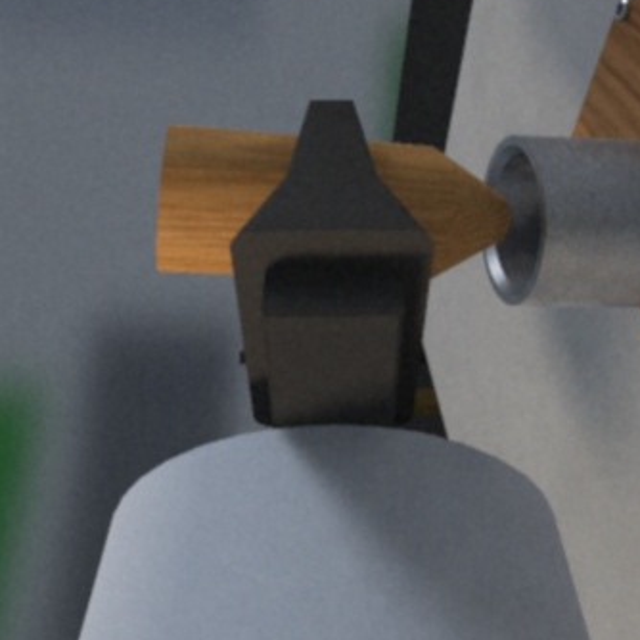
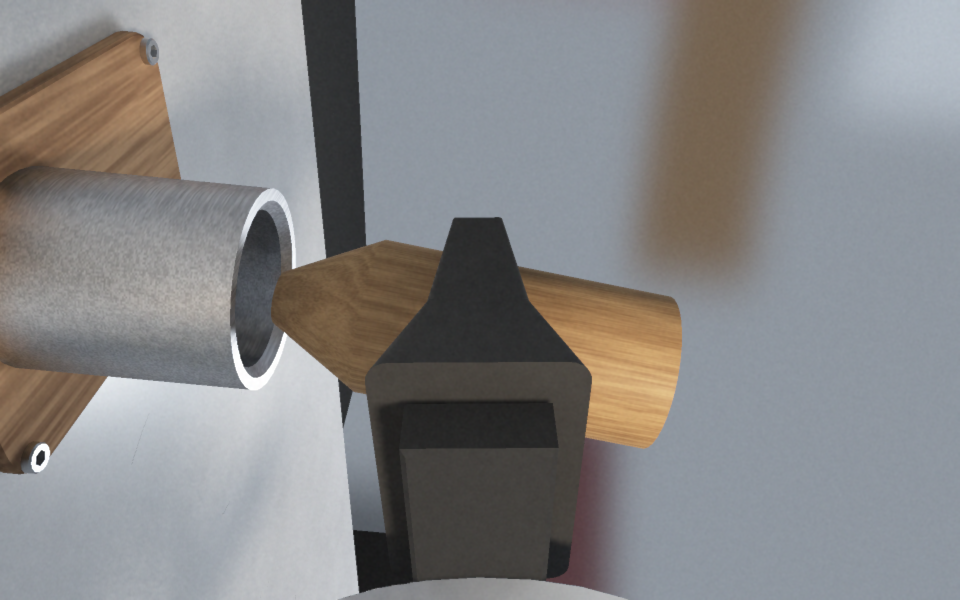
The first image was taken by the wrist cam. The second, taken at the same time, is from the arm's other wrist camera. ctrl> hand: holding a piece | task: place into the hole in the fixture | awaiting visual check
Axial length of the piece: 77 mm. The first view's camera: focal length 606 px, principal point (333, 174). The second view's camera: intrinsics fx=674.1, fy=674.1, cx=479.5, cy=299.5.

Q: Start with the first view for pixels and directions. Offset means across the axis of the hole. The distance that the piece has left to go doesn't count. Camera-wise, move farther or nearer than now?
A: Farther

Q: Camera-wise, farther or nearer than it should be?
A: Nearer

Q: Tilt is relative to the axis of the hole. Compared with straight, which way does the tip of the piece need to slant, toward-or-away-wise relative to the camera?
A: Toward the camera

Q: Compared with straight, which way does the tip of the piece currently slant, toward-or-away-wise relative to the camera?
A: Away from the camera

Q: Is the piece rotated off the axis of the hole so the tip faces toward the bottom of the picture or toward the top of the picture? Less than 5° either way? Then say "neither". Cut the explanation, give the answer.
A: neither

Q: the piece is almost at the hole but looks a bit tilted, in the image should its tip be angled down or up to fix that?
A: its tip should be angled up.
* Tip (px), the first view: (499, 218)
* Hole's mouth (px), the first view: (508, 219)
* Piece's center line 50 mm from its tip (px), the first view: (290, 205)
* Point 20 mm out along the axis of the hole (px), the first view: (427, 217)
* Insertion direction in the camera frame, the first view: [0.99, 0.03, 0.10]
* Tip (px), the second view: (280, 297)
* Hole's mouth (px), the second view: (267, 289)
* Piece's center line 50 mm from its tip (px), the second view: (523, 345)
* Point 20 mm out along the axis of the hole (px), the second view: (366, 298)
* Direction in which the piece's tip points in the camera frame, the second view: [-0.98, -0.20, -0.02]
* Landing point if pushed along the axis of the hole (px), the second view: (266, 296)
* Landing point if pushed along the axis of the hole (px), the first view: (510, 218)
